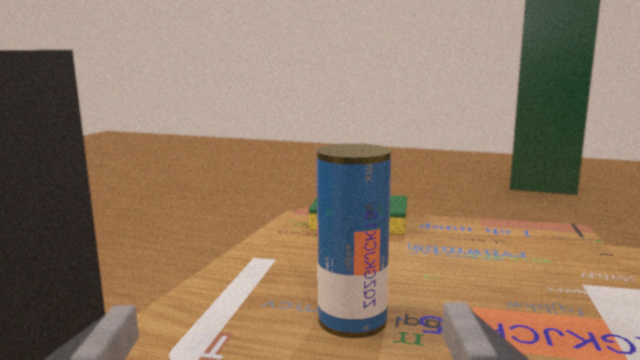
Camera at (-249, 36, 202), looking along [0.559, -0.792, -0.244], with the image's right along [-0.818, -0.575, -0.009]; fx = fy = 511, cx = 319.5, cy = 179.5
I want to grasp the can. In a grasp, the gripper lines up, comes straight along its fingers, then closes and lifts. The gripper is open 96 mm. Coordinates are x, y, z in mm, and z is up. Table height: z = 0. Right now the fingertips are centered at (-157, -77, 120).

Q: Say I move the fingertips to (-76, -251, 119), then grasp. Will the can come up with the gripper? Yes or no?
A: No

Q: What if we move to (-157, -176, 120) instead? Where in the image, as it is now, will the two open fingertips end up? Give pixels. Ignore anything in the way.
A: (318, 232) and (523, 230)

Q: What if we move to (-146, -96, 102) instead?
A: (167, 334) and (430, 332)
